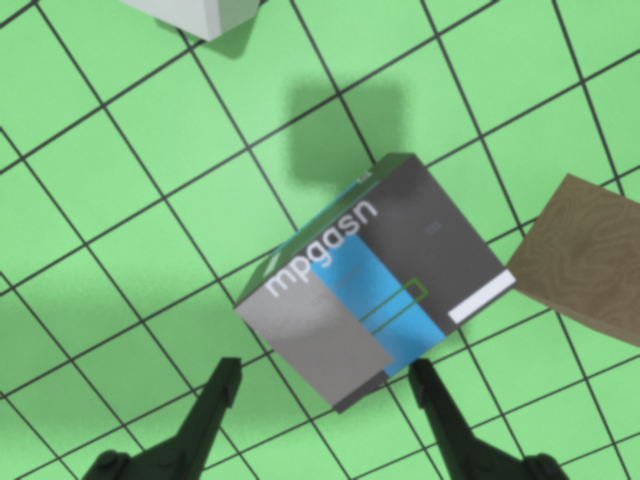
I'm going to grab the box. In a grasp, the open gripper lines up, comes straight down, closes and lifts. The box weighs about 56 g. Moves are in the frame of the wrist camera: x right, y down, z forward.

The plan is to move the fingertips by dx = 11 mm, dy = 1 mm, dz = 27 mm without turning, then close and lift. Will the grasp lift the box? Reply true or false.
false

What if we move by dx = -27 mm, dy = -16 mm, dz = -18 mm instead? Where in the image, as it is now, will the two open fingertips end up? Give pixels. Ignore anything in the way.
[147, 338] and [338, 338]

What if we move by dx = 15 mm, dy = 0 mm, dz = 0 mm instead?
[282, 368] and [448, 369]
